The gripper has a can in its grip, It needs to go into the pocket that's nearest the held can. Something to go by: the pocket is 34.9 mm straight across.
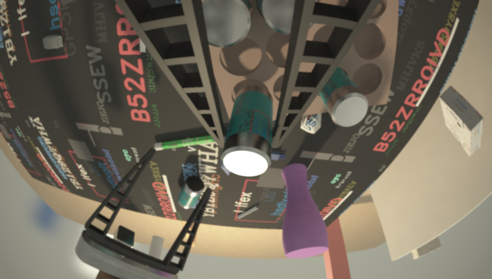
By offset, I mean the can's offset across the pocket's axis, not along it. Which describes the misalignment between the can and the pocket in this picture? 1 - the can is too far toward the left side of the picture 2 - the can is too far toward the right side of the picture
2
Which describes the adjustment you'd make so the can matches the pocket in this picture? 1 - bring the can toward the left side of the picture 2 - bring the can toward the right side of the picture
1
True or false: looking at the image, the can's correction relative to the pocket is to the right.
False
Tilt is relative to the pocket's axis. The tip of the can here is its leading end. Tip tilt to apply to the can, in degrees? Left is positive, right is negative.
+6°
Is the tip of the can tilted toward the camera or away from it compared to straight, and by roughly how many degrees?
Toward the camera, 6°
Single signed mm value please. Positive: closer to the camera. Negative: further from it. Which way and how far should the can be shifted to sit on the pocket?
-4.6
